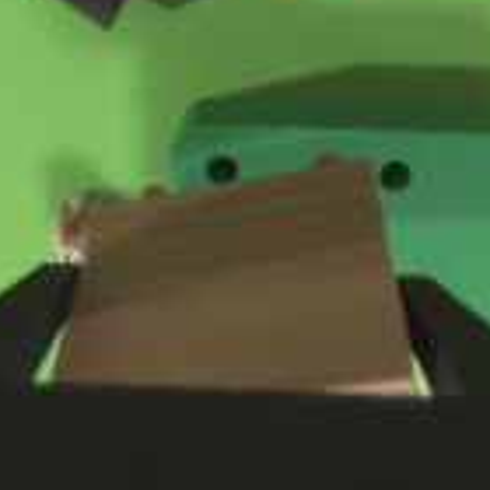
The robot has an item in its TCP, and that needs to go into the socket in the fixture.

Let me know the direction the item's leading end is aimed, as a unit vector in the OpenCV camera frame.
[0.02, -0.55, 0.83]
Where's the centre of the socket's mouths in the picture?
(308, 173)
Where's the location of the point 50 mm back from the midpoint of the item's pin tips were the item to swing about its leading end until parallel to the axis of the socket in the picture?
(233, 285)
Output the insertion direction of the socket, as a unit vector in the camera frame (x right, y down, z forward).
[0.02, -0.27, 0.96]
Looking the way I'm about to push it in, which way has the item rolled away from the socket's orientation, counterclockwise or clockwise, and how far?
Counterclockwise, 15.2°.
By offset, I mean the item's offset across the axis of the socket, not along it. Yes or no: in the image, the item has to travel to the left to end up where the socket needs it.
No
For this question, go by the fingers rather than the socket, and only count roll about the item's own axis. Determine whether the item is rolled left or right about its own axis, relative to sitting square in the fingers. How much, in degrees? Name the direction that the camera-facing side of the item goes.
left, 15.6 degrees
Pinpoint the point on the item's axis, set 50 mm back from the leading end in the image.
(233, 357)
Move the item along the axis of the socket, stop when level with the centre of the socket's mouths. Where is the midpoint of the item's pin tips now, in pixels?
(240, 170)
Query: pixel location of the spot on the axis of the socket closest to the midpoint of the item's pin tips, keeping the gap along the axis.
(310, 183)
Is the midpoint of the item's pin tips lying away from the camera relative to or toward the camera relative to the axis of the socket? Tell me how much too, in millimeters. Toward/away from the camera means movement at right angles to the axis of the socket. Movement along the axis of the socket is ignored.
toward, 1.9 mm
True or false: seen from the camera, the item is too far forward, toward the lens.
True
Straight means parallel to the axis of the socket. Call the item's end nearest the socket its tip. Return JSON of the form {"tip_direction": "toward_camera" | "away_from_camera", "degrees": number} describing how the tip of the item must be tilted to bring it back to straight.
{"tip_direction": "away_from_camera", "degrees": 17.6}
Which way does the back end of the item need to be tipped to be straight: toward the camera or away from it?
The back end needs to be tipped toward the camera.
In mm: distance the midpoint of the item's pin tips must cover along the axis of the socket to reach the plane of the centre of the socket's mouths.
6.8 mm
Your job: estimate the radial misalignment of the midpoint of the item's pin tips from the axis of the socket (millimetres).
16.3 mm
